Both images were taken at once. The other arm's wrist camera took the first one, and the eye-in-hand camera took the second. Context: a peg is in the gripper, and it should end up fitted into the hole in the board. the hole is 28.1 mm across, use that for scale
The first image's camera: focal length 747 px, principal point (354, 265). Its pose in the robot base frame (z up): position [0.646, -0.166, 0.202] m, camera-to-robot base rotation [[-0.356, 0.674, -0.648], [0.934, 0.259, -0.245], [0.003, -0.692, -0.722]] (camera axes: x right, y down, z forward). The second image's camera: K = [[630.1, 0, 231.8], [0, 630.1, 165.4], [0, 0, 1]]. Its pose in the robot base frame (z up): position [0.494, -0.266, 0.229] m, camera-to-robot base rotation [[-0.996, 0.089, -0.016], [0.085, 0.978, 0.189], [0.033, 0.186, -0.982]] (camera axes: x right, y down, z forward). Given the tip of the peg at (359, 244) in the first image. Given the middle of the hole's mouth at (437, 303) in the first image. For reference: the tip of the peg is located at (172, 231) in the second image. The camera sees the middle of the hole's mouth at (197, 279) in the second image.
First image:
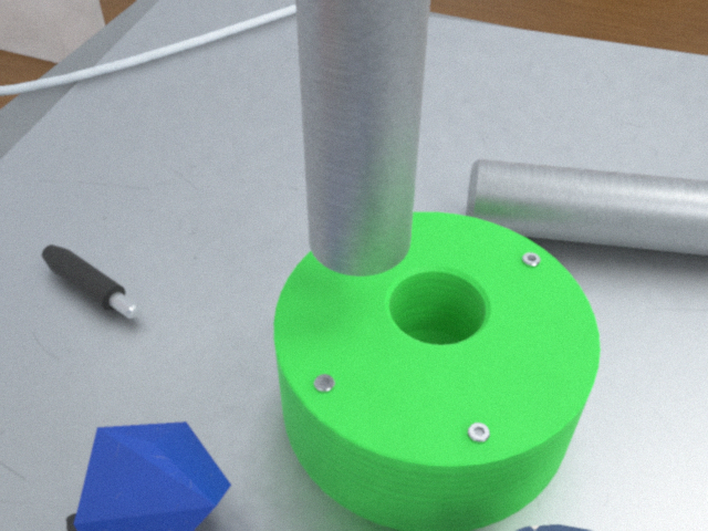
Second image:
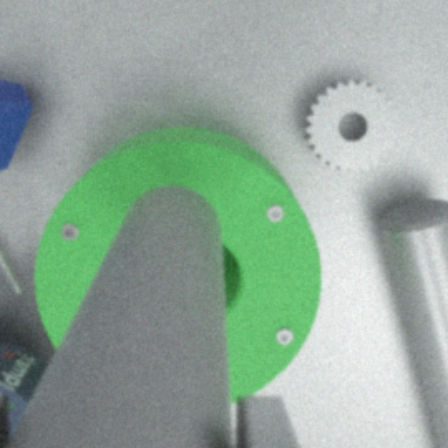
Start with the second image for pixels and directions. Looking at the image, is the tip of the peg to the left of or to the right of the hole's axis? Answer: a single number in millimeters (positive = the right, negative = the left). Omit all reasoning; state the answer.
-9.1
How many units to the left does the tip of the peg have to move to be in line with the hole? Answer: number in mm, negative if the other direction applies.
-9.1
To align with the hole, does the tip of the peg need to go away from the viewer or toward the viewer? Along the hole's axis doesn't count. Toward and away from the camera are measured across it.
away
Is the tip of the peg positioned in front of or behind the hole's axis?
in front
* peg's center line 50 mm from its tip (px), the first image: (361, 86)
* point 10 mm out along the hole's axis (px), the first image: (440, 280)
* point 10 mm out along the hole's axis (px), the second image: (196, 291)
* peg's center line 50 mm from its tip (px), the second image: (157, 302)
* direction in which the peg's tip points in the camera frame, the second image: [-0.03, -0.19, 0.98]
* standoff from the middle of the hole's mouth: 20.1 mm
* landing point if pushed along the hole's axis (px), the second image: (176, 212)
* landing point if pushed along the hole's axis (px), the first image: (359, 293)
